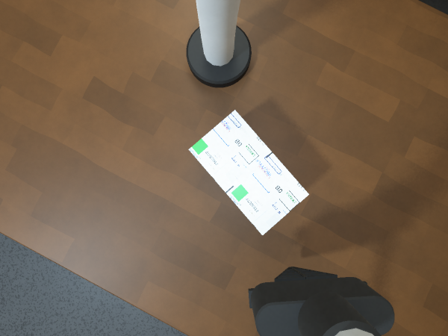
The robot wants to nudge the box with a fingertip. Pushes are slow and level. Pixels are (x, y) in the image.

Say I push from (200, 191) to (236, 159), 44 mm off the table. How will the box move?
It slides, and turns clockwise by about 35° (seen from above).
